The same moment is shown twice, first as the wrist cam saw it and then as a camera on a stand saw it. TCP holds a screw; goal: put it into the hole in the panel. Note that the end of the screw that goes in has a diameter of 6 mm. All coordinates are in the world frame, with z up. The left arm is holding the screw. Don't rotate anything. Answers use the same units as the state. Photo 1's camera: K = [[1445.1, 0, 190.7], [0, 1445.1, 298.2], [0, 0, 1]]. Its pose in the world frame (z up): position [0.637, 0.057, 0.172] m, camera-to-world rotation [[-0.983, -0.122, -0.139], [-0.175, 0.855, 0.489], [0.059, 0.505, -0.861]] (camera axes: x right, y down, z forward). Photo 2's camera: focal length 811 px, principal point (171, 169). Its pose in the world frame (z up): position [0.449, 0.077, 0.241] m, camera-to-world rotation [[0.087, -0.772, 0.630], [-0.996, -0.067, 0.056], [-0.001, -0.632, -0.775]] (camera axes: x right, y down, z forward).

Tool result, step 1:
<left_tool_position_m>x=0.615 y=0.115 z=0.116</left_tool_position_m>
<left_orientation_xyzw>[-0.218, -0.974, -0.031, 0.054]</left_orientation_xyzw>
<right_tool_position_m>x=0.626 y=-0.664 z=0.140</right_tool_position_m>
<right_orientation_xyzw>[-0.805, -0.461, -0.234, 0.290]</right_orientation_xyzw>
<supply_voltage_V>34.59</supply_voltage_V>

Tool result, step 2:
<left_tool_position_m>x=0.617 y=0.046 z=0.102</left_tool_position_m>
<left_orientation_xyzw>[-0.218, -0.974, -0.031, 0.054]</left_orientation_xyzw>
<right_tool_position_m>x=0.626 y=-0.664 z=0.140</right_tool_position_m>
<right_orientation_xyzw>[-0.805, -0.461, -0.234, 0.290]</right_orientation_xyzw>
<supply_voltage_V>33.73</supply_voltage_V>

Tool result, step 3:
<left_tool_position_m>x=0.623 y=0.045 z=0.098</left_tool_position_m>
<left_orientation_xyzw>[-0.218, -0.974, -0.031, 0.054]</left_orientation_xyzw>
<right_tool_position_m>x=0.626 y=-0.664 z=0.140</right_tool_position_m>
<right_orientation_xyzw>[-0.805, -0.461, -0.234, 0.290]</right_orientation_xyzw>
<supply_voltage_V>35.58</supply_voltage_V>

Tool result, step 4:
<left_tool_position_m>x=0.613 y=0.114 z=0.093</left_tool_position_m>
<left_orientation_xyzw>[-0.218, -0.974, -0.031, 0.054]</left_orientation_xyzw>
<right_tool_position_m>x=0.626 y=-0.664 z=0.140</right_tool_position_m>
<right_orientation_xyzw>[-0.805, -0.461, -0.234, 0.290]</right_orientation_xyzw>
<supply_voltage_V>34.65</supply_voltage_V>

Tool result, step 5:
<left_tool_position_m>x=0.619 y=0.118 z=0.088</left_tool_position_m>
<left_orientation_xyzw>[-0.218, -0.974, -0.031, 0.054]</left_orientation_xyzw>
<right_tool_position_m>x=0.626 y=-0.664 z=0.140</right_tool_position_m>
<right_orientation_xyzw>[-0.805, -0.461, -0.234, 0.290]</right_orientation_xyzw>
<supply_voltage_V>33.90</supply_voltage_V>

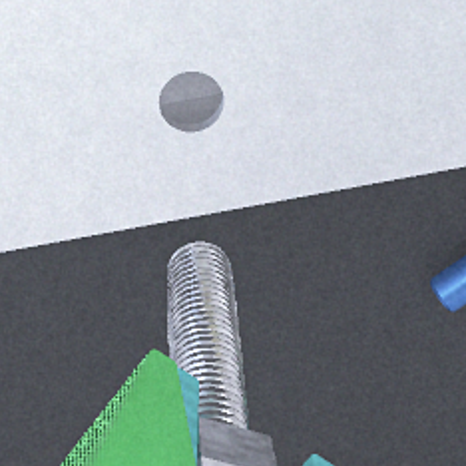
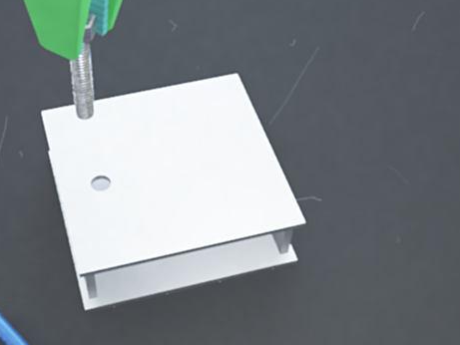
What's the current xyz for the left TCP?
x=0.619 y=0.118 z=0.088
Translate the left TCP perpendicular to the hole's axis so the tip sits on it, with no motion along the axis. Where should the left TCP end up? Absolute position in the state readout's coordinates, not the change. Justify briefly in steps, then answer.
Now at x=0.619 y=0.118 z=0.088
Move by x=-0.001 y=-0.003 z=0.000
x: 0.619 - 0.001 = 0.618
y: 0.118 - 0.003 = 0.115
z: 0.088 + 0.000 = 0.088
=> x=0.618 y=0.115 z=0.088
